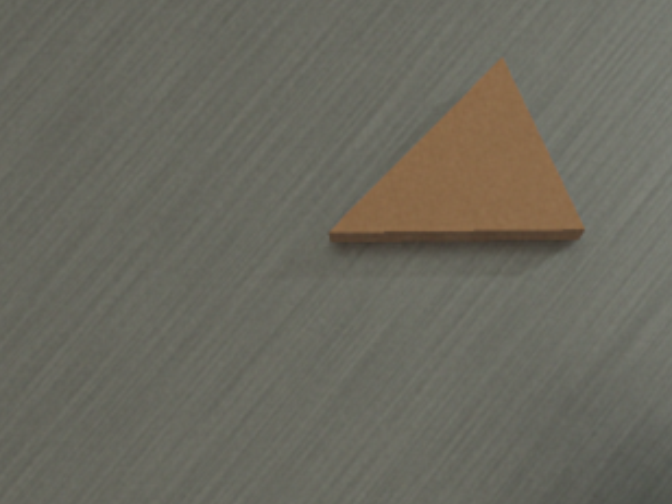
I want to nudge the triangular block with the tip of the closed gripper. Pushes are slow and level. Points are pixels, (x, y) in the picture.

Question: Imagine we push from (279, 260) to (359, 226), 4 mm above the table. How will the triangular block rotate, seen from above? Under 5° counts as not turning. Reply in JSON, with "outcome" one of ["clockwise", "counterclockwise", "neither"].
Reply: {"outcome": "neither"}
